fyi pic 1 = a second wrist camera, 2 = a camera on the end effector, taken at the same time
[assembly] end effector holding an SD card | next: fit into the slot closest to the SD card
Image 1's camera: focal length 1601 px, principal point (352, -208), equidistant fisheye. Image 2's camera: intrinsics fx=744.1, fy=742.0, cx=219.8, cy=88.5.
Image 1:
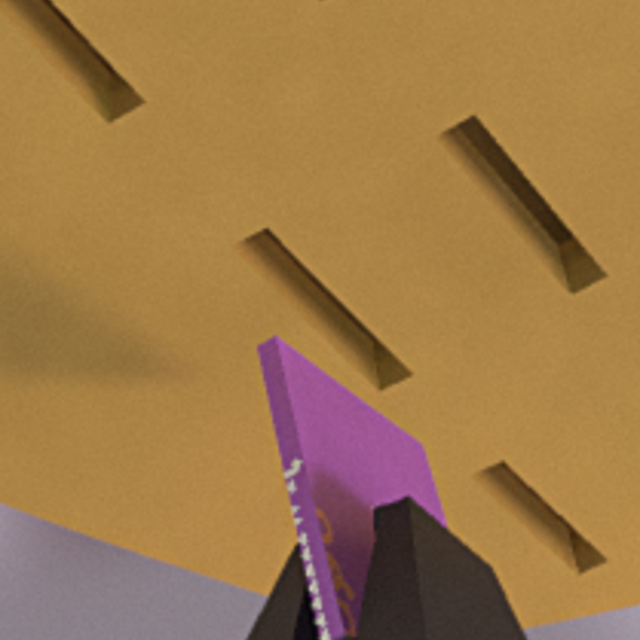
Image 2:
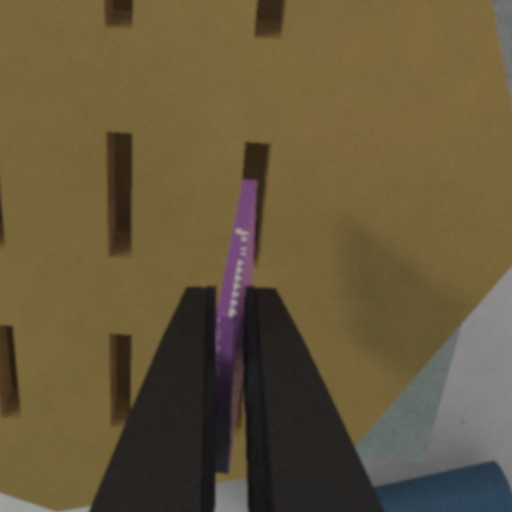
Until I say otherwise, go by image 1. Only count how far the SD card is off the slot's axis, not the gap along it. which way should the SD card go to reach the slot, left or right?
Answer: left

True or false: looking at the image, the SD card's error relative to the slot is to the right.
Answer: True

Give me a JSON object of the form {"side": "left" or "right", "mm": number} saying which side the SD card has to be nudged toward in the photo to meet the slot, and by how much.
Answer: {"side": "left", "mm": 0.9}

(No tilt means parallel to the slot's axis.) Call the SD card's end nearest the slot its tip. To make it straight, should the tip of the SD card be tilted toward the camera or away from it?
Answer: The tip should be tilted 3° away from the camera.

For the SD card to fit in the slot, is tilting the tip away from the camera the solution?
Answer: Yes

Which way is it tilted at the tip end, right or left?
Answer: left

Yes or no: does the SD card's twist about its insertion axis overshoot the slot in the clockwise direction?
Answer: No
